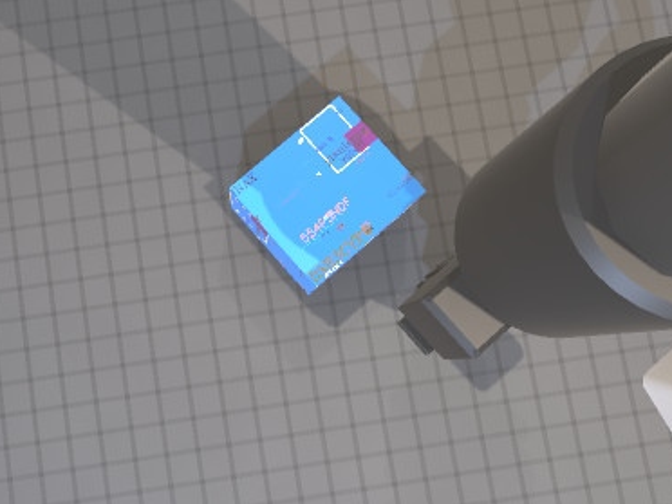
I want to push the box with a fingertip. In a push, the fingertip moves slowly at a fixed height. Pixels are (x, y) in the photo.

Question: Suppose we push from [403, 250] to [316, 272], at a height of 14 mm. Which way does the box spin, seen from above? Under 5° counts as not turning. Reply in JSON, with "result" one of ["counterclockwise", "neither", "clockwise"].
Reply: {"result": "clockwise"}
